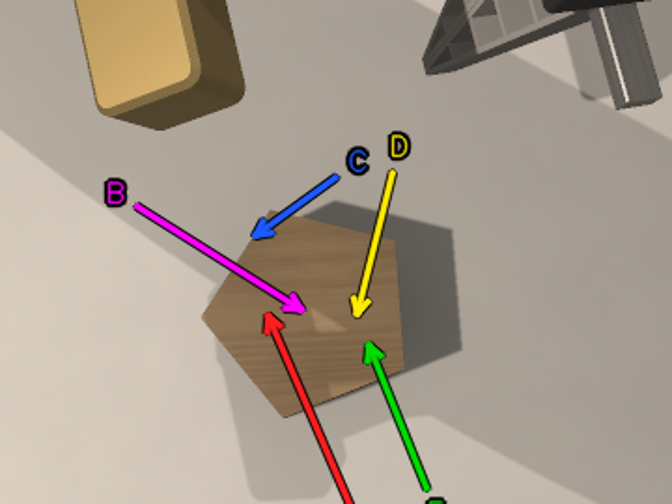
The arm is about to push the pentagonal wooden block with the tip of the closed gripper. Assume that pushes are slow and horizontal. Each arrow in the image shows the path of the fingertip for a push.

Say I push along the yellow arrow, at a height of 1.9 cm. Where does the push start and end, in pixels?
From [392, 172] to [357, 314]

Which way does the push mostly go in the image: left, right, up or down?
down

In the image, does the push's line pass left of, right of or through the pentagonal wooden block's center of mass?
Right of it

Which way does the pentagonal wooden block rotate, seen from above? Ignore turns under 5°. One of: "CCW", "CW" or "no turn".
CW
